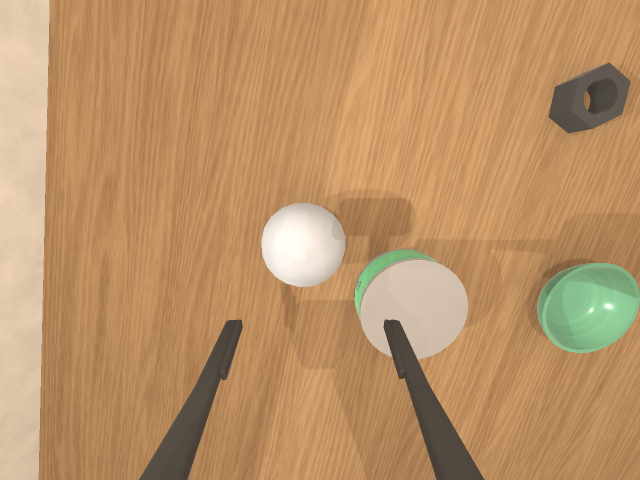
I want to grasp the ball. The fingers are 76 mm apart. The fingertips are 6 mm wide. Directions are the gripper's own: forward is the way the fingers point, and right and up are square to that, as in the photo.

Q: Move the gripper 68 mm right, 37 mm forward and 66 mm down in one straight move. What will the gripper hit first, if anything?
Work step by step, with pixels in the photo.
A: Path of the gripper's tip: (313, 322) to (402, 352)
Height above the table: 98 mm to 45 mm
Nothing is in the way.
Answer: Nothing

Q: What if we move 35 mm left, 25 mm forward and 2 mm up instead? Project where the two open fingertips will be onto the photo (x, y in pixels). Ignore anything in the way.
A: (194, 290) and (318, 290)

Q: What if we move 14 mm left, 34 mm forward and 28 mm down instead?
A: (237, 317) and (347, 317)

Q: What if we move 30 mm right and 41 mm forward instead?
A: (301, 278) and (414, 279)

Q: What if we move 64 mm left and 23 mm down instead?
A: (134, 353) and (268, 353)
